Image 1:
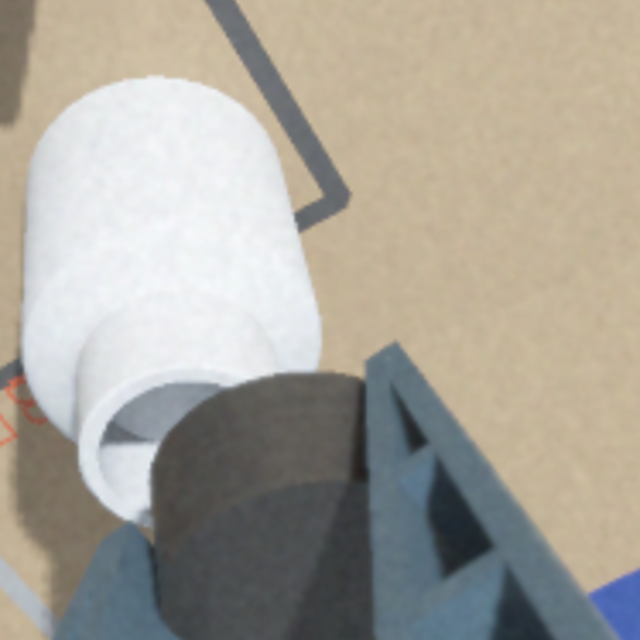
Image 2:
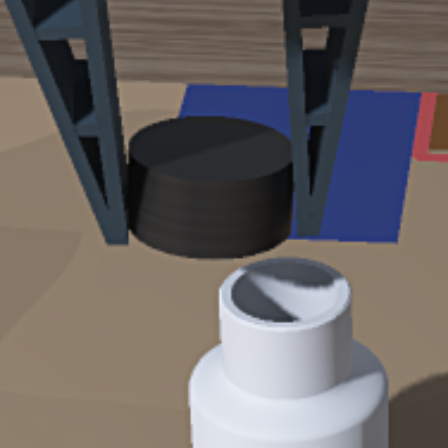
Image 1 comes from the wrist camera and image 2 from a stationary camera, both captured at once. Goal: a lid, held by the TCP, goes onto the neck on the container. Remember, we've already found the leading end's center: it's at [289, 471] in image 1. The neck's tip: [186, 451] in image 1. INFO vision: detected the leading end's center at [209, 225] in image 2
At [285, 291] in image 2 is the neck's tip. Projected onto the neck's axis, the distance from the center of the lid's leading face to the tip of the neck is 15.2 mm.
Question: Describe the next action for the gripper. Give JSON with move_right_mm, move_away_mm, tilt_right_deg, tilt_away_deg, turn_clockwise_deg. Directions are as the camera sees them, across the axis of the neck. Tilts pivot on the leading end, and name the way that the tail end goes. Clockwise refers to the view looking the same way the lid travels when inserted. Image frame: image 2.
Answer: {"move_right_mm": 12.8, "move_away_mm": 0.7, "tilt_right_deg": -4, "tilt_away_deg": -8, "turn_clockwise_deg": 0}
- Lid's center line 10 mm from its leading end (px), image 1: [304, 544]
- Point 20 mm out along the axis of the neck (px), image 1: [200, 571]
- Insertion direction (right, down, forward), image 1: [-0.18, -0.54, 0.82]
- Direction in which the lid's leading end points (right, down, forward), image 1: [-0.19, -0.66, 0.73]
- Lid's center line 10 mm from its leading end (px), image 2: [211, 173]
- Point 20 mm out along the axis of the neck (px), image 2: [281, 197]
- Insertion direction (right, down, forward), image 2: [0.00, 0.79, 0.61]
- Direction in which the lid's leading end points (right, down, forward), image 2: [-0.06, 0.86, 0.50]
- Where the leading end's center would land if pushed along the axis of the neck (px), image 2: [214, 296]
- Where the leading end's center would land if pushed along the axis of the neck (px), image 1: [272, 385]
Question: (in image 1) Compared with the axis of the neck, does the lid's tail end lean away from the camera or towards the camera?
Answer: Away
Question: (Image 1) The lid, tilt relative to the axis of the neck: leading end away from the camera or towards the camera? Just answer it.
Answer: Towards
